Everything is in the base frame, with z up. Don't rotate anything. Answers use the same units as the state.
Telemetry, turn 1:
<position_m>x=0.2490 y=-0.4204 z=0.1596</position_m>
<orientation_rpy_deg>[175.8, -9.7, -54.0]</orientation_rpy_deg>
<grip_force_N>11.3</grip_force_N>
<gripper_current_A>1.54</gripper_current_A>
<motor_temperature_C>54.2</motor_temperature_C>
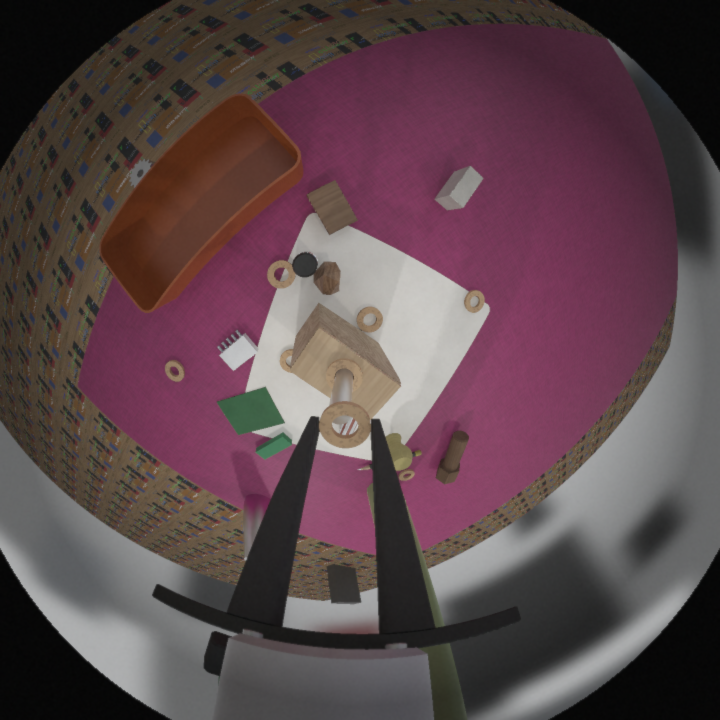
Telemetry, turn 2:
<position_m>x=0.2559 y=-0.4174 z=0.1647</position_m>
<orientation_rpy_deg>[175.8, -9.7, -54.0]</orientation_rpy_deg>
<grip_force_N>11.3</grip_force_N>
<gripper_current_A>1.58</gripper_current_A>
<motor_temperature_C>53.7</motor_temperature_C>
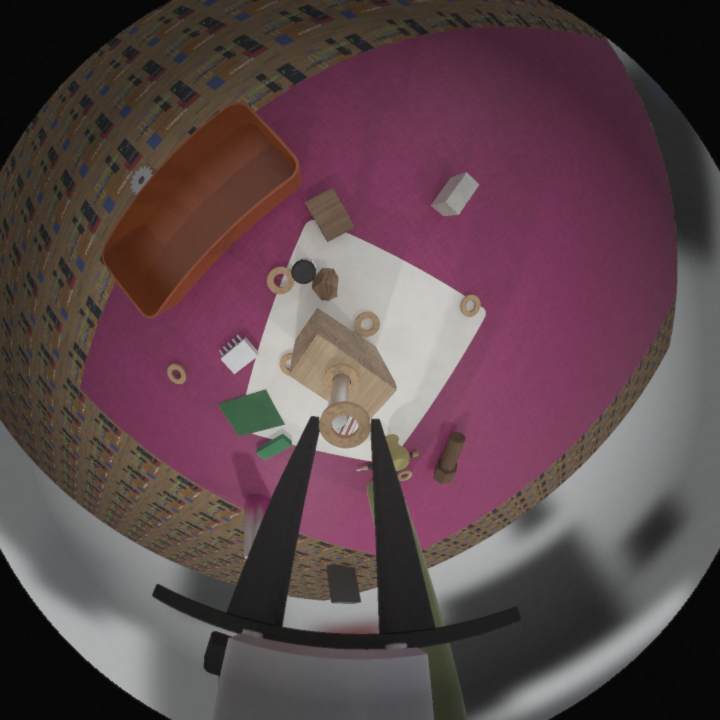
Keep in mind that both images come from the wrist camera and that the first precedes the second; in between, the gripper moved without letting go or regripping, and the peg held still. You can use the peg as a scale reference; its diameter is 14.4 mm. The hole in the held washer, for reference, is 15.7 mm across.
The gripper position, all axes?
x=0.2559 y=-0.4174 z=0.1647

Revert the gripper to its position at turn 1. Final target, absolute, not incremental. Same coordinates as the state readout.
x=0.2490 y=-0.4204 z=0.1596
